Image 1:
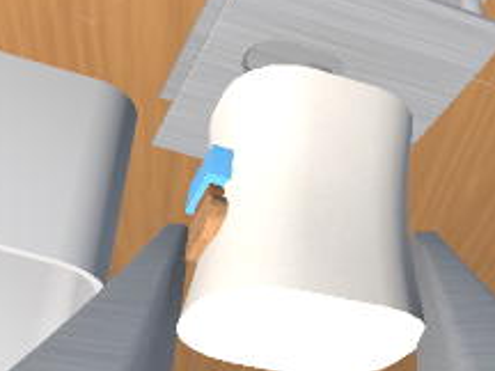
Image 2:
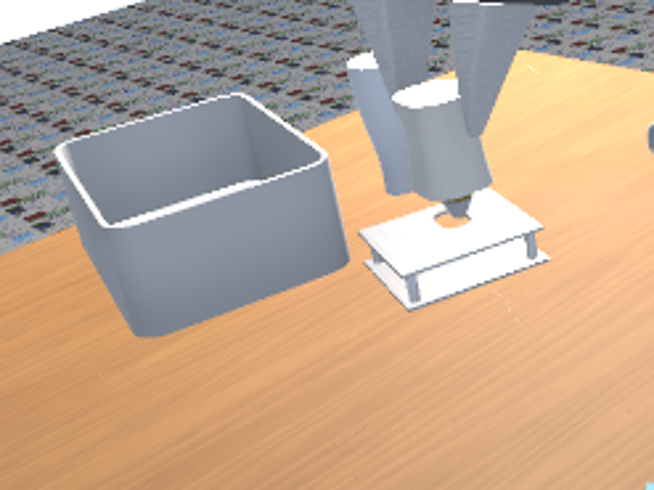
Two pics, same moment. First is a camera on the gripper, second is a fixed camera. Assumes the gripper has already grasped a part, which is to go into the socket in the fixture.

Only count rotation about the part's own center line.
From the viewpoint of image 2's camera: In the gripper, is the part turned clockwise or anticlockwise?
Clockwise

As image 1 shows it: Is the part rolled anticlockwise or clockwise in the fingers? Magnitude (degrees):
Clockwise, 20°

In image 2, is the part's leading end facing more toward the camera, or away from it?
Away
